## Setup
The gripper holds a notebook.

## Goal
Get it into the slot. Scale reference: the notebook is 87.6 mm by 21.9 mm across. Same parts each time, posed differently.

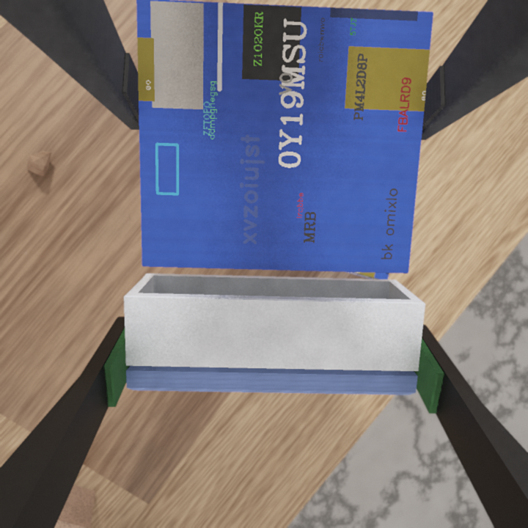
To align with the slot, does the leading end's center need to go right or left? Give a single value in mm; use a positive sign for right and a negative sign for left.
0.0
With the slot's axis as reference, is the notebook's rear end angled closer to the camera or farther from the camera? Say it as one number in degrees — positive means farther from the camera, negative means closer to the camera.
0
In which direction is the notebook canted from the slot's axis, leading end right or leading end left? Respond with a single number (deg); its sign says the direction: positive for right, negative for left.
0
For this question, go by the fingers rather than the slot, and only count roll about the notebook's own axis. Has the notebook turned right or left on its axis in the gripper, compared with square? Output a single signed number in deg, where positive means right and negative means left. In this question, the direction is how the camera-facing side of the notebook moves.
0
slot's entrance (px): (274, 286)
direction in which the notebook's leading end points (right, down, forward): [-0.03, 0.98, 0.20]

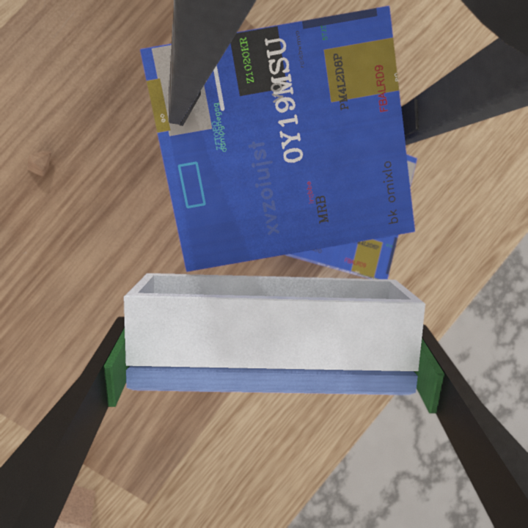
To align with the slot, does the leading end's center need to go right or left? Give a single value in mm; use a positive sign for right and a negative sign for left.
-8.4
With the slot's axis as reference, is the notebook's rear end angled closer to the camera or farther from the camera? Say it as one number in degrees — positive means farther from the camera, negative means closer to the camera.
0
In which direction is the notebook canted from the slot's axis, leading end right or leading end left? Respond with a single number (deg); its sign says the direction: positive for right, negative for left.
12
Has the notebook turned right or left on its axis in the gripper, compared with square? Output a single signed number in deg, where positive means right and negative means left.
-20
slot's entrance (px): (274, 286)
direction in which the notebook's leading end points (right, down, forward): [0.17, 0.97, 0.18]

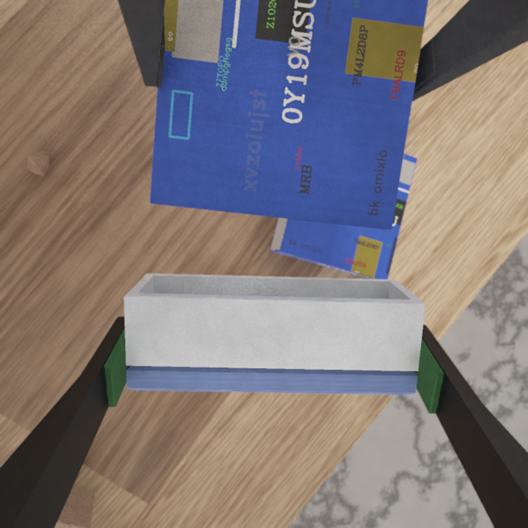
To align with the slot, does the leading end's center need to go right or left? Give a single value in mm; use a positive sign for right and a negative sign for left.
2.1
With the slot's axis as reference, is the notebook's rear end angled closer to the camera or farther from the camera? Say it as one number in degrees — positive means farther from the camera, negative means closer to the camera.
2
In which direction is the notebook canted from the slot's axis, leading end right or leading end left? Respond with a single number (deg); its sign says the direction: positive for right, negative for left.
-5
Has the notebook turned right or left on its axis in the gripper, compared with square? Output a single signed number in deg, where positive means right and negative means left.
-14
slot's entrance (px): (274, 286)
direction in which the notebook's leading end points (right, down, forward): [-0.11, 0.98, 0.17]

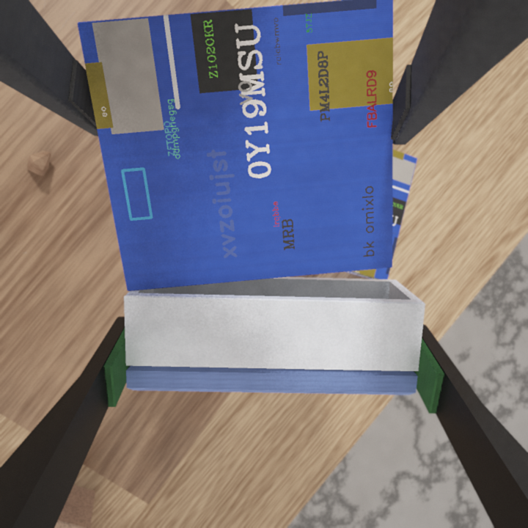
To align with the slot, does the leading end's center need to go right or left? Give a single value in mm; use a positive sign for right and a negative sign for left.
5.4
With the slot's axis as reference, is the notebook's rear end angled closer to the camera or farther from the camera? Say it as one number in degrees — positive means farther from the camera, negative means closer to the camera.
-7
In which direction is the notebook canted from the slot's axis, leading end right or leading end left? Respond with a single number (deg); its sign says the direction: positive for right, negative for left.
6
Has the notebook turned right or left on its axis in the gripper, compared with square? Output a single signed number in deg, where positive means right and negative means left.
8
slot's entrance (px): (274, 286)
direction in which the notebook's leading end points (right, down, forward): [0.08, 0.95, 0.31]

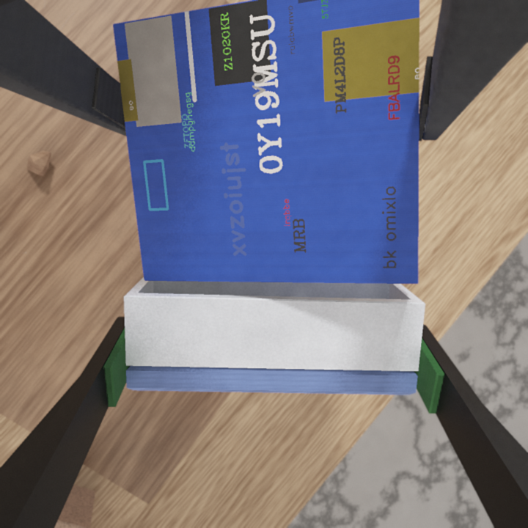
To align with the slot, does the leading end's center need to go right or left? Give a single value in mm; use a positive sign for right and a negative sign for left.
-1.3
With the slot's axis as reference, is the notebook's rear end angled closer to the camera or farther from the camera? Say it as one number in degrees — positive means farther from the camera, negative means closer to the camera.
-1
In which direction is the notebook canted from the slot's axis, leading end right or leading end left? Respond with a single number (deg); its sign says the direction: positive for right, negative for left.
6
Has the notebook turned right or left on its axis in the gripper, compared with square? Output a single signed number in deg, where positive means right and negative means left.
0
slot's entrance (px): (274, 286)
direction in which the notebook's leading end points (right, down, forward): [0.06, 0.98, 0.21]

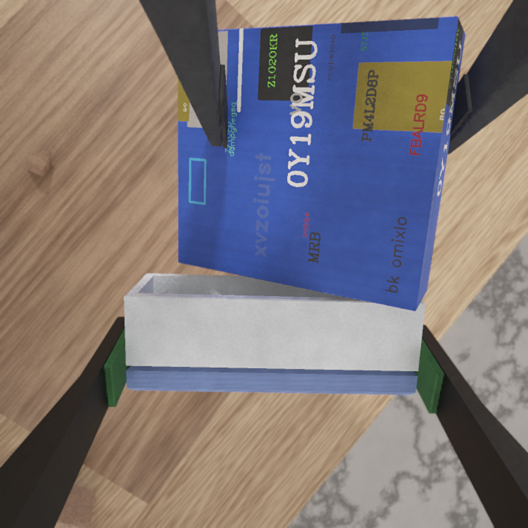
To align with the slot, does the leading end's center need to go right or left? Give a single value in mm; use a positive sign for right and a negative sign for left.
-7.5
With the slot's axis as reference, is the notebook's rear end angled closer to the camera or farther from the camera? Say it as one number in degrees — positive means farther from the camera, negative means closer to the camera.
-4
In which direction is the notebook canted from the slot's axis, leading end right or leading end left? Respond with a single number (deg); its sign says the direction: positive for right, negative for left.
-1
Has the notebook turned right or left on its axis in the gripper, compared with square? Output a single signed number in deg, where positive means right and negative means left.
-28
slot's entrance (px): (274, 286)
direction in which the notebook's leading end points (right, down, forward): [-0.05, 0.96, 0.26]

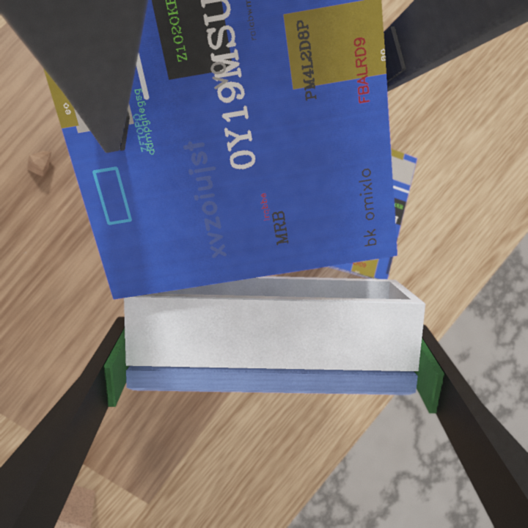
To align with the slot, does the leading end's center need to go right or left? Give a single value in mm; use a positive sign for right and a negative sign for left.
7.0
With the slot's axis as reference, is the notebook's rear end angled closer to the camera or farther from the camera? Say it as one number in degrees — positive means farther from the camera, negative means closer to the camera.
-9
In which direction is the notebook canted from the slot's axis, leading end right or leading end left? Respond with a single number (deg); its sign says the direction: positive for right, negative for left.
11
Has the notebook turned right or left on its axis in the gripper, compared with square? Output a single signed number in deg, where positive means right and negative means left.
-23
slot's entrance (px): (274, 286)
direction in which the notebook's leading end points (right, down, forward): [0.16, 0.92, 0.35]

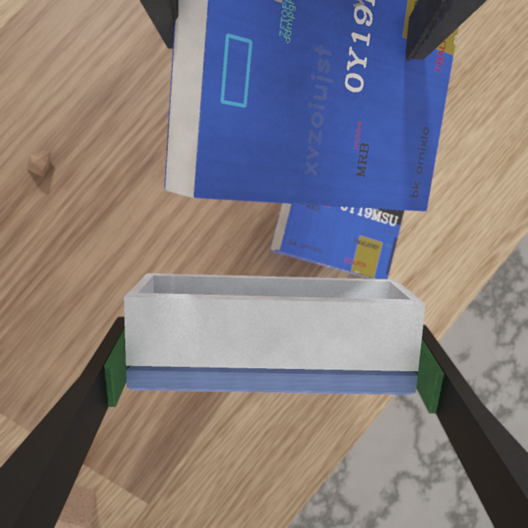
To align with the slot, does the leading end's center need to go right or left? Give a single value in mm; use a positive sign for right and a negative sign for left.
-10.3
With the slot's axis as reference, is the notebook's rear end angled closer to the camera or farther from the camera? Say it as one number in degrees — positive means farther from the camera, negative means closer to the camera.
0
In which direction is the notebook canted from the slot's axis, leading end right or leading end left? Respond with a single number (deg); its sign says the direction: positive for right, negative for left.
-4
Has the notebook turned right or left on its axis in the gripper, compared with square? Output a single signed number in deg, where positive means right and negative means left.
30
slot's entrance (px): (274, 286)
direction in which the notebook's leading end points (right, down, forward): [-0.10, 0.98, 0.19]
